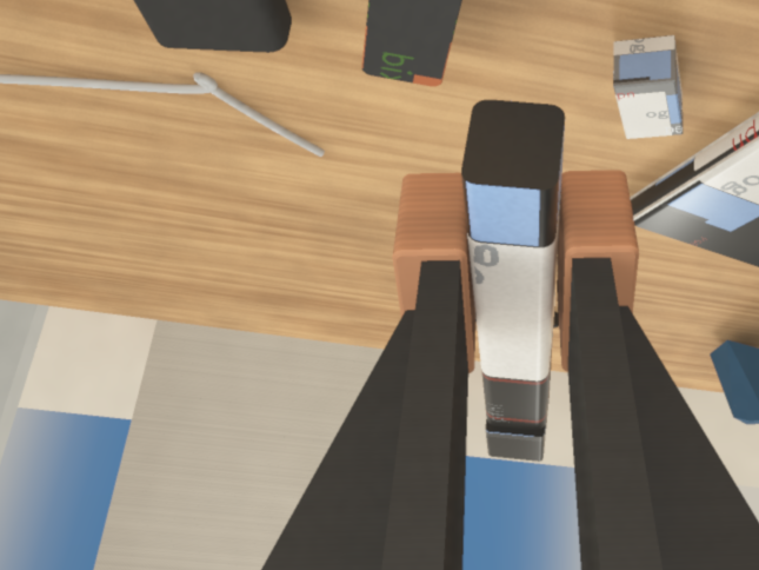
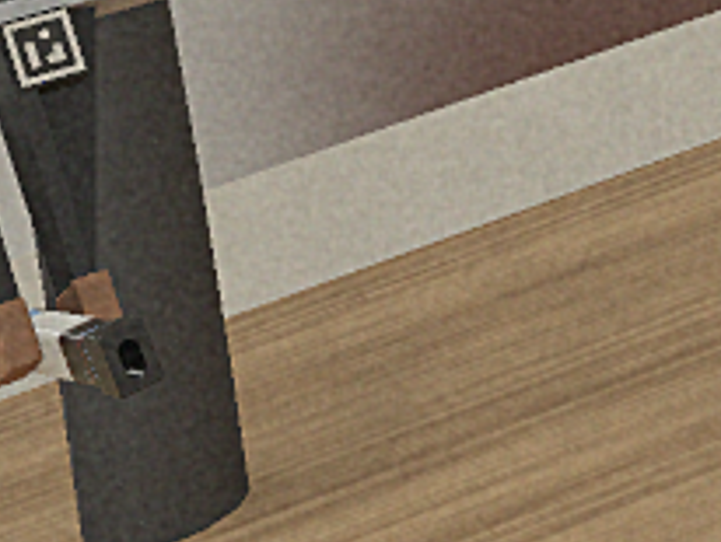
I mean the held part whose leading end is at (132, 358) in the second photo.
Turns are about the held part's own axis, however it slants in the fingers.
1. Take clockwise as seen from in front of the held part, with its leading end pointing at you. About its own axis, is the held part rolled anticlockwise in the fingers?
Yes
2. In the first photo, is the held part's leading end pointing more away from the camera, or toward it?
Away
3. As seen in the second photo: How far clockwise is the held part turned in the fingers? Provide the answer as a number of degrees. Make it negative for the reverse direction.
-7.2
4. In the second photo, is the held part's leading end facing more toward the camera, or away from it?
Toward
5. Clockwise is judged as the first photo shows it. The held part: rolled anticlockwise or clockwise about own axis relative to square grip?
Clockwise
